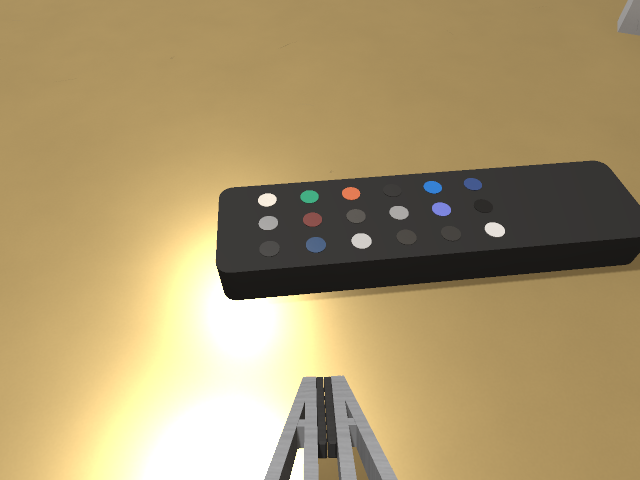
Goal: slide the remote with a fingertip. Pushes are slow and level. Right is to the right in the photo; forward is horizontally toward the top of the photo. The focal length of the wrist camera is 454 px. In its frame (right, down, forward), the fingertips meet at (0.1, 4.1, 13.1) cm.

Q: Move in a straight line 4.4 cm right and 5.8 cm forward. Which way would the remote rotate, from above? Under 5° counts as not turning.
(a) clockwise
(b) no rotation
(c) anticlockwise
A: b

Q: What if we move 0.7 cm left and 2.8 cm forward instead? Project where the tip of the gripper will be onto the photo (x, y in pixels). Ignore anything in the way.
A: (302, 300)
